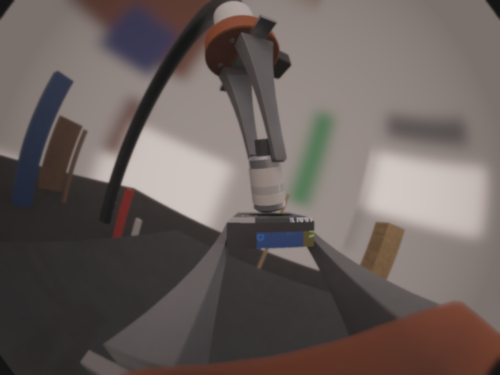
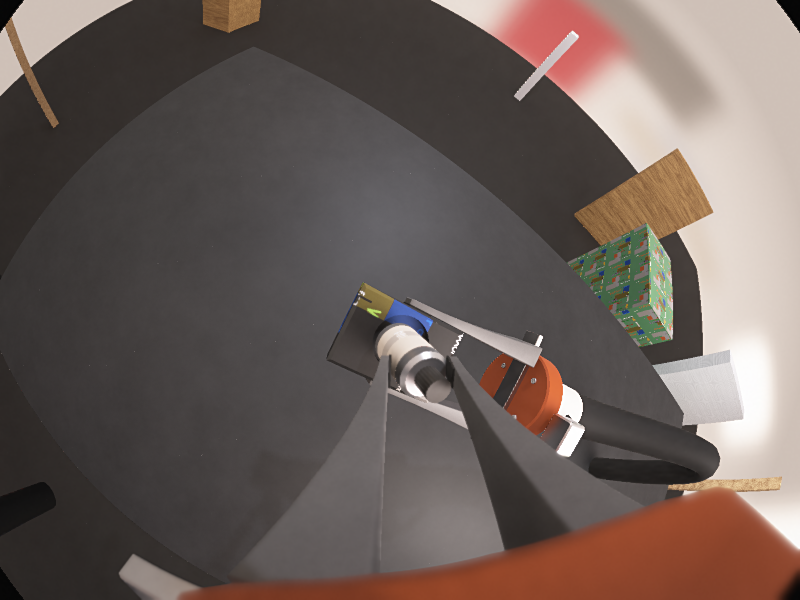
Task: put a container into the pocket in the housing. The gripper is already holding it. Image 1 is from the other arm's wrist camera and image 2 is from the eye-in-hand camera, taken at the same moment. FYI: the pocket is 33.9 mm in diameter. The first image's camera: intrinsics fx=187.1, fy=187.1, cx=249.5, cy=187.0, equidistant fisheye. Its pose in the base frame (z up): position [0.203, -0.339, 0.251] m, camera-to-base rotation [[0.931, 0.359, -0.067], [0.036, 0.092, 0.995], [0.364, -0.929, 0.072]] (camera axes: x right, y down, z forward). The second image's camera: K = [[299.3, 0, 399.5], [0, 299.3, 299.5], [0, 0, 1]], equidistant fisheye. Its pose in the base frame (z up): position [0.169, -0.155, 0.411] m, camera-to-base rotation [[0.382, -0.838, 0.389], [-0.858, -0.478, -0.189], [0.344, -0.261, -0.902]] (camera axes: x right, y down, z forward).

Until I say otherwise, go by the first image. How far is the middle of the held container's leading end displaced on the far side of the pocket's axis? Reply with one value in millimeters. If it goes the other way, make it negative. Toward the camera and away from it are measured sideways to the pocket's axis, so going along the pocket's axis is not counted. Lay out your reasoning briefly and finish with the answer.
The first image: leading end at (269, 207), pocket at (270, 214)
The second image: leading end at (394, 341), pocket at (401, 343)
Let g be the gap along the axis, d the offset away from the first image's camera, and s the offset to the right in the first image
s ≈ -0.8 mm
In the first image it looks 5.2 mm out along the axis: 1.0 g + 0.06 d = 5.2
In the second image it looks -3.1 mm out along the axis: 0.28 g - 0.93 d - 0.24 s = -3.1
Solving: g = 4.9 mm, d = 5.0 mm
Final answer: 5.0
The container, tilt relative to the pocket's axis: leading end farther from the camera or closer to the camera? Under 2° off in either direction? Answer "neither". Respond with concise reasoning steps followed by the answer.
If it were straight, the container would be seen about 88° from end-on
It's seen about 71° from end-on
Its rear end leans 88 - 71 = 17° closer to the camera, so its leading end points farther from the camera
Final answer: Farther
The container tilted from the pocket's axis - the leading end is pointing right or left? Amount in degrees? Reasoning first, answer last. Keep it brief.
Leading end at (269, 207)
50 mm back along its center line: (262, 141)
If it were straight, that would be at (268, 144)
The difference has a component of 5.6 px left
At about 1.31 px/mm, that's 5.6 / 1.31 = 4.3 mm
Its rear end leans asin(4.3 / 50) = 5° that way, so its leading end points right
Final answer: Right, 5°
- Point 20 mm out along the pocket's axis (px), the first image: (270, 187)
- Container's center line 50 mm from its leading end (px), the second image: (436, 389)
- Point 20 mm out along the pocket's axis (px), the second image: (408, 351)
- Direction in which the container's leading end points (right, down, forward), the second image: [-0.38, -0.29, 0.88]
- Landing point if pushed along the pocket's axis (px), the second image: (393, 340)
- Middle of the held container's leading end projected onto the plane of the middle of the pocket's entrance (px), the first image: (269, 214)
